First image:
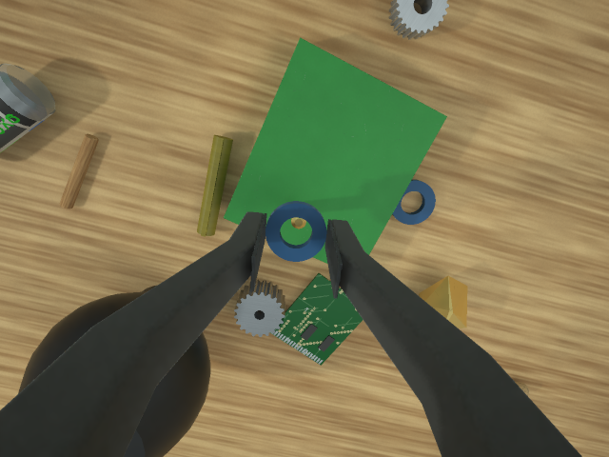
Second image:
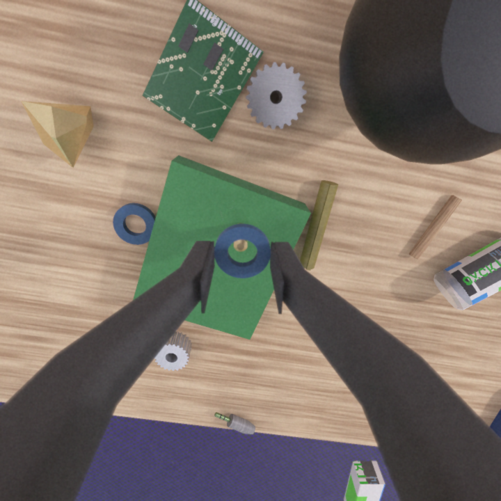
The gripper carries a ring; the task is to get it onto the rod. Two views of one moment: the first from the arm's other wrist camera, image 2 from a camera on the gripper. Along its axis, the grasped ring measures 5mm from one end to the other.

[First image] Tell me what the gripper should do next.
It's lined up and straight, so slide it straight on.
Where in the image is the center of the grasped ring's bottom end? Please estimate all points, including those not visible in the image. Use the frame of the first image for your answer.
[296, 230]
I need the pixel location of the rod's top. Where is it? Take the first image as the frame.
[298, 222]
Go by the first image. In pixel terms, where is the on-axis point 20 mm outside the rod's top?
[299, 236]
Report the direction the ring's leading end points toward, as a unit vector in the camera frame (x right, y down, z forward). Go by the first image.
[-0.03, -0.29, 0.96]
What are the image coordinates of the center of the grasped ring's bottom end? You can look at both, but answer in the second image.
[242, 249]
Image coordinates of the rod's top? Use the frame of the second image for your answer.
[240, 246]
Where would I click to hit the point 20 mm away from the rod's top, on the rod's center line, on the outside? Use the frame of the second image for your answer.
[240, 265]
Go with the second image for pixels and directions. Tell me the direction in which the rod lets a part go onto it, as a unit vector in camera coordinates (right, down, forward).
[-0.01, -0.42, 0.91]
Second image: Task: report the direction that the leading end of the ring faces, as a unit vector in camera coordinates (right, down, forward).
[-0.01, -0.42, 0.91]
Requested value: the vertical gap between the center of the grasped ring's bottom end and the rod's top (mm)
6.6 mm
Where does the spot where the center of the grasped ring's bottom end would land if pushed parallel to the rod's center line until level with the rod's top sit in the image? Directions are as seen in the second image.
[242, 243]
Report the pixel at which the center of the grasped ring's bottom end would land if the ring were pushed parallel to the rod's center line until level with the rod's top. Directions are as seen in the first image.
[296, 225]
